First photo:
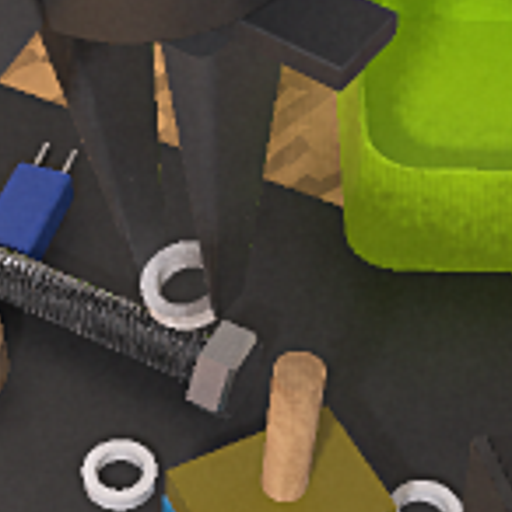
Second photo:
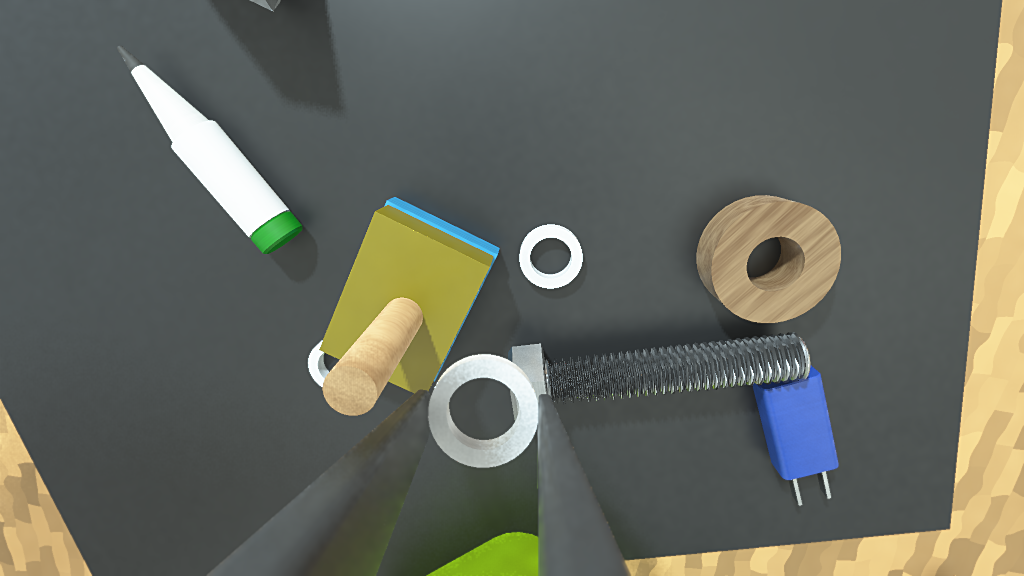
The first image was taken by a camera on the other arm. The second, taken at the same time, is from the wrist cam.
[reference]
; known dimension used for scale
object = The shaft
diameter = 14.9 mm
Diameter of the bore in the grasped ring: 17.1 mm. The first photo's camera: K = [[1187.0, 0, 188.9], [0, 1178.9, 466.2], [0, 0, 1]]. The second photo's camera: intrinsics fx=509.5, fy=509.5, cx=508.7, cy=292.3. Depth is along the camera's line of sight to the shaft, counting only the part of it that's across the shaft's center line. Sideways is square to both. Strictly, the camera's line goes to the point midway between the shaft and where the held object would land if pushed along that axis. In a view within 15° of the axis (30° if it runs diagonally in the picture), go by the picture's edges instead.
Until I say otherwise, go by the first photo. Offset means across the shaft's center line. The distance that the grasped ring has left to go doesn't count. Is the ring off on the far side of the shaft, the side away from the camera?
Yes

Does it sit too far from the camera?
Yes.

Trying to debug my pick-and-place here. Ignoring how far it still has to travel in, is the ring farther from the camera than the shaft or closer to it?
Farther

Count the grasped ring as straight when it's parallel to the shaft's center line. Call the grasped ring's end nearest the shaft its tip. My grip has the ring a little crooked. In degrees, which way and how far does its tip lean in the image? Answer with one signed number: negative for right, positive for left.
-11°

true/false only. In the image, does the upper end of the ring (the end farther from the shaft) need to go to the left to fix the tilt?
false

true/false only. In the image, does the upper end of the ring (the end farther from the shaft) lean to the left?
true

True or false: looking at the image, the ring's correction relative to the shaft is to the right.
True

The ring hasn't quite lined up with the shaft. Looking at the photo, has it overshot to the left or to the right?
It has overshot to the left.

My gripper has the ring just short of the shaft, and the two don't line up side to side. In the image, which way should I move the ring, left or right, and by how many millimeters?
Right, 32.9 mm

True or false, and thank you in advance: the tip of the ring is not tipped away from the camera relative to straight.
False
